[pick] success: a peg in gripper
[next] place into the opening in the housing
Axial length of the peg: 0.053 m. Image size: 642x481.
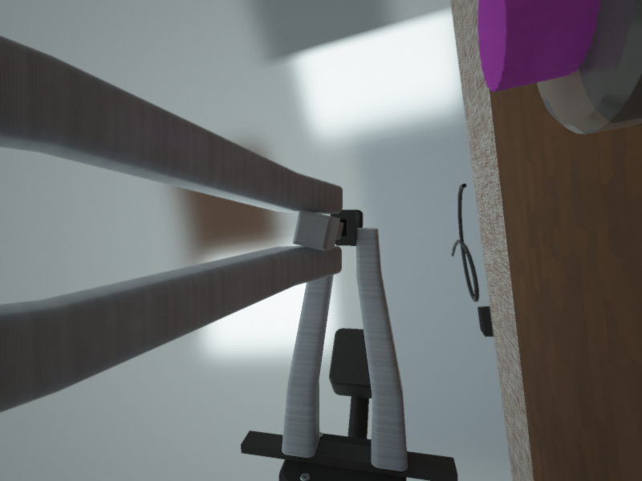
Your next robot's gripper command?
Turn the peg 11 deg anticlockwise, as seen from its tail end. Move the peg 0.7 mm to the right and 1.3 mm toward the top of the picture. Then slide it straight in.
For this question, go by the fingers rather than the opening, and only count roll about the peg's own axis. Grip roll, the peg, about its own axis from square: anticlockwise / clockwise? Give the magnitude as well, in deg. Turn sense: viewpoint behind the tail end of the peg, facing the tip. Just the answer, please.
Clockwise, 11 deg
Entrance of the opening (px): (342, 227)
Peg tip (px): (338, 230)
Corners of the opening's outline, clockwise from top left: (338, 219), (346, 219), (346, 236), (338, 235)
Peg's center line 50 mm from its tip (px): (314, 230)
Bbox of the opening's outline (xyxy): [338, 219, 346, 236]
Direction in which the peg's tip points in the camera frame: [0.20, -0.03, 0.98]
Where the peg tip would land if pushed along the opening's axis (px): (341, 230)
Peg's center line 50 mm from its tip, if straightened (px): (314, 230)
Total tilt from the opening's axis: 0 deg
